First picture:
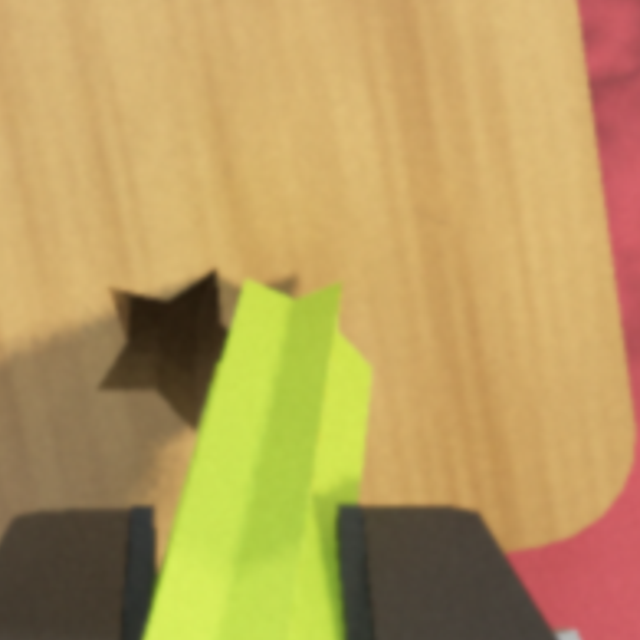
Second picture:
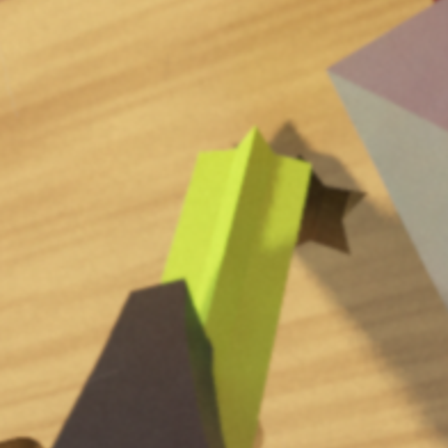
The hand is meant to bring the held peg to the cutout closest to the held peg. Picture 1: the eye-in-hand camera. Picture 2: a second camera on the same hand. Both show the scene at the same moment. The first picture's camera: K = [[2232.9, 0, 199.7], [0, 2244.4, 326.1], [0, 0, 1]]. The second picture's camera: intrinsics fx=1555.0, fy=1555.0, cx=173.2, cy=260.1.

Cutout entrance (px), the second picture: (306, 210)
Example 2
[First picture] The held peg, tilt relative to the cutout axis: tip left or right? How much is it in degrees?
Right, 6 degrees
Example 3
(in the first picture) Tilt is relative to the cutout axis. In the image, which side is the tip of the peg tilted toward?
Right
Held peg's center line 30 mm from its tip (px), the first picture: (255, 536)
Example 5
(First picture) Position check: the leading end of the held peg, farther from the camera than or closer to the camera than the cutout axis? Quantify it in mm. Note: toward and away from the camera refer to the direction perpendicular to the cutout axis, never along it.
Closer, 1.9 mm
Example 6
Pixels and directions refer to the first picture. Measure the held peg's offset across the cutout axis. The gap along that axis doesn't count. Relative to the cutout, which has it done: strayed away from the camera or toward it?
toward
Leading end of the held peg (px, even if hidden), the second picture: (255, 168)
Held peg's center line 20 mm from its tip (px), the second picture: (218, 319)
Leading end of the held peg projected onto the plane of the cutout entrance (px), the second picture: (264, 143)
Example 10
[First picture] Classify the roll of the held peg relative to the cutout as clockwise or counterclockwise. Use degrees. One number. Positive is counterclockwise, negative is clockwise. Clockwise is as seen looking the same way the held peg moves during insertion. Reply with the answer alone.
-10
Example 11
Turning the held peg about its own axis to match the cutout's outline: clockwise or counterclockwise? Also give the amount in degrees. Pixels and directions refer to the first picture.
Counterclockwise, 10 degrees
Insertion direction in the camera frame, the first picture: [0.00, -0.33, 0.94]
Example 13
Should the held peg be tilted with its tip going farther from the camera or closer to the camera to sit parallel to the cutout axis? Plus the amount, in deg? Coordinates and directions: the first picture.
Farther, 1 degree
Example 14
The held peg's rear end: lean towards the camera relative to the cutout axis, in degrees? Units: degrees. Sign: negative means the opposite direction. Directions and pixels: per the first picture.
-1
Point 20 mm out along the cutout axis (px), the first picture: (172, 462)
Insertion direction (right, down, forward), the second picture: [0.23, -0.57, 0.79]
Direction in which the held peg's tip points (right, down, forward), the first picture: [0.11, -0.34, 0.93]
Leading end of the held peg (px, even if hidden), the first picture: (295, 339)
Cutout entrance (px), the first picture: (177, 347)
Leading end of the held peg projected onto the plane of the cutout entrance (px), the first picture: (292, 317)
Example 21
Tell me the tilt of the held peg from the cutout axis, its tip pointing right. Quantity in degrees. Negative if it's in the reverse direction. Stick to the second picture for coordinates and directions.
-4
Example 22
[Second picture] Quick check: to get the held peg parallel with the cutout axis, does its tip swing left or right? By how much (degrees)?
Right, 4 degrees
